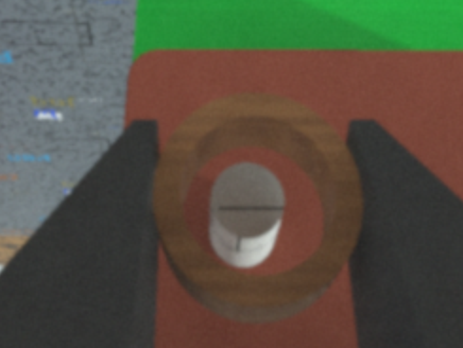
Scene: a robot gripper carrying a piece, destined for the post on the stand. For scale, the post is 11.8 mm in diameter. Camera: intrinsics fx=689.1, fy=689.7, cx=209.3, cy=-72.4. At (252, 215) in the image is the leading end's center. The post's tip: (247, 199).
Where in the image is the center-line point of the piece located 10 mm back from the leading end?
(256, 195)

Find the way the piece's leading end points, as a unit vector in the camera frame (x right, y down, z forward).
[0.00, 0.62, 0.79]

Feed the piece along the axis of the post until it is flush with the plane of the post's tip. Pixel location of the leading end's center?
(250, 227)

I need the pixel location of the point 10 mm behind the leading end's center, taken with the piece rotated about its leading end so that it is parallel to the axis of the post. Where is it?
(257, 195)

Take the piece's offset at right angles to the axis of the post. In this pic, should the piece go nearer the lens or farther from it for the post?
Farther

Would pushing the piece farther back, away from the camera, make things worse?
No
